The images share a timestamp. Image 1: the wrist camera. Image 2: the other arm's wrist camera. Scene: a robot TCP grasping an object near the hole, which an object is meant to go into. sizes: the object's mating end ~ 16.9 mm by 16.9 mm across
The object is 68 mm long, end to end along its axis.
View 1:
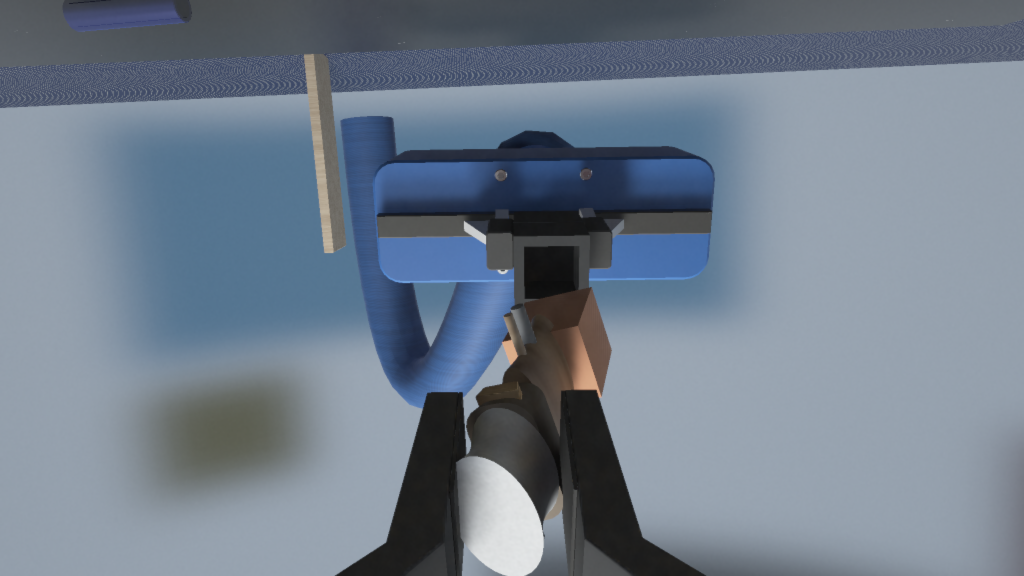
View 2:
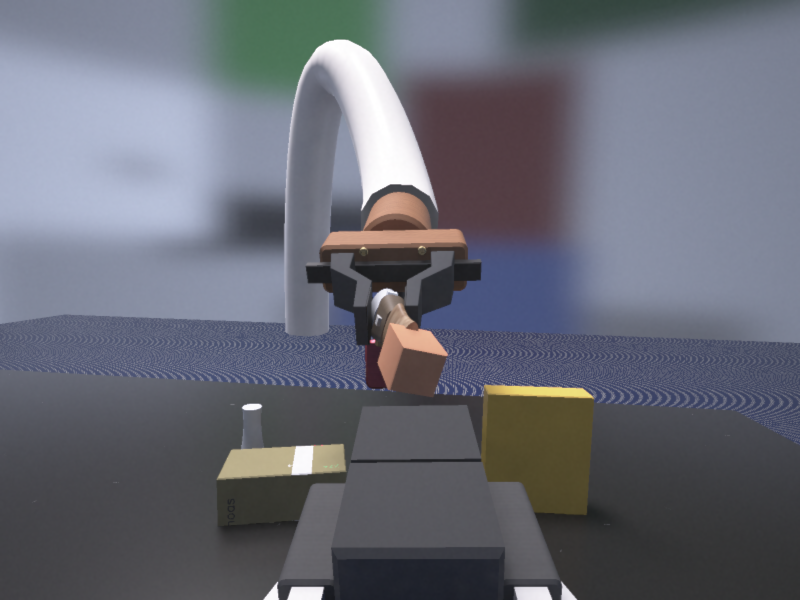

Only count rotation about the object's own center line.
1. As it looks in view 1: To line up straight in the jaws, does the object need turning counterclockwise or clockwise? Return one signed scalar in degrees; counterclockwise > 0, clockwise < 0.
-19
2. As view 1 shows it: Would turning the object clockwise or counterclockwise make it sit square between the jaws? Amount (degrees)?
Clockwise, 19 degrees
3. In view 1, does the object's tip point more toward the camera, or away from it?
Away
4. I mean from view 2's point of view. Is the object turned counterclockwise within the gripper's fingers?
No
